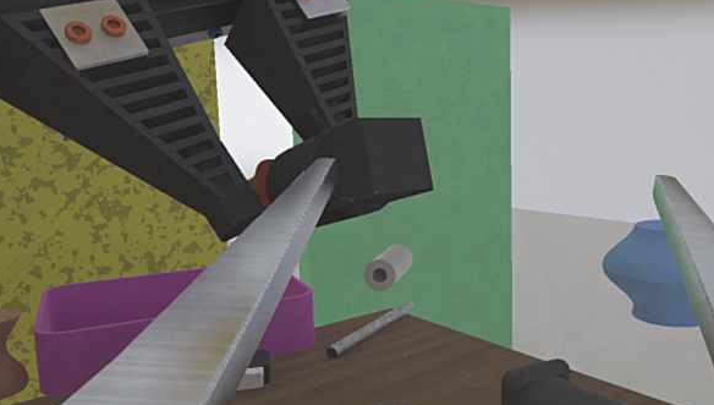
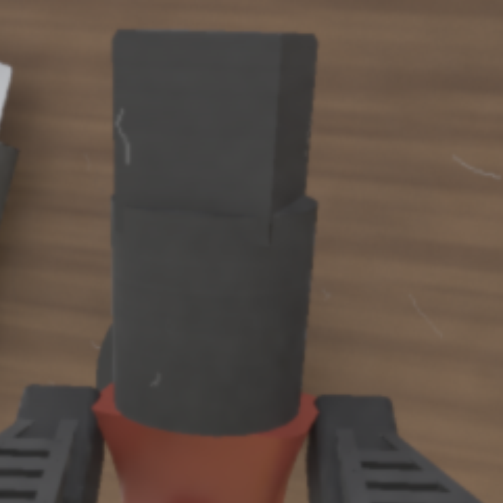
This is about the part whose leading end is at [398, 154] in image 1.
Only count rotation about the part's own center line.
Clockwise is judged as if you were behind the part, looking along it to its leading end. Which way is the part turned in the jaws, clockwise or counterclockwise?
Counterclockwise

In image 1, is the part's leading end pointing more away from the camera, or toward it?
Toward
